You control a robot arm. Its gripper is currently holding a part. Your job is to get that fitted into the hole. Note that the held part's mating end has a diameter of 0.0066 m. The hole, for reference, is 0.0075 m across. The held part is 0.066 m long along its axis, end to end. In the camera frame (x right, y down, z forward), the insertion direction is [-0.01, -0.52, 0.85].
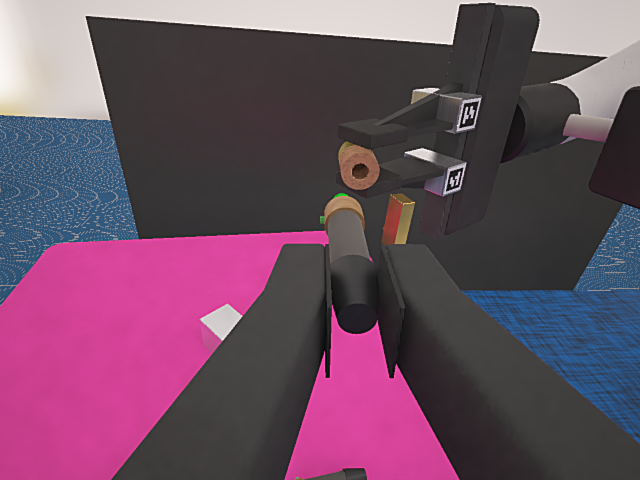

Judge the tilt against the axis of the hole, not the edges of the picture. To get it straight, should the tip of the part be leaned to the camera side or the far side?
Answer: Lean it 2.8° to the camera side.

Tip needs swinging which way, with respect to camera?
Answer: Toward the camera.

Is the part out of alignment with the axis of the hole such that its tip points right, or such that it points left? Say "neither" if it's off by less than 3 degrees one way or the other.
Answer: neither

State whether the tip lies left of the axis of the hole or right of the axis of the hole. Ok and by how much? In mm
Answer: 10.1 mm left

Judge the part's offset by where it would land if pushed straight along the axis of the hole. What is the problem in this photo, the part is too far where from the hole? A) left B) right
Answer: A

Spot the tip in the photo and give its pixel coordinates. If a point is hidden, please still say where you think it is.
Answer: [341, 200]

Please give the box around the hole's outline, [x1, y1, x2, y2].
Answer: [351, 163, 368, 179]

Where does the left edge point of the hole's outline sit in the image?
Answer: [352, 173]

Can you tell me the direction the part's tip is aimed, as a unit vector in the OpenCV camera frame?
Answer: [0.00, -0.48, 0.88]

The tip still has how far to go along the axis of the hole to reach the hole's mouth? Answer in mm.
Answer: 29.5 mm

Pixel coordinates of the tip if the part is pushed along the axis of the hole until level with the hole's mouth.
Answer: [337, 172]
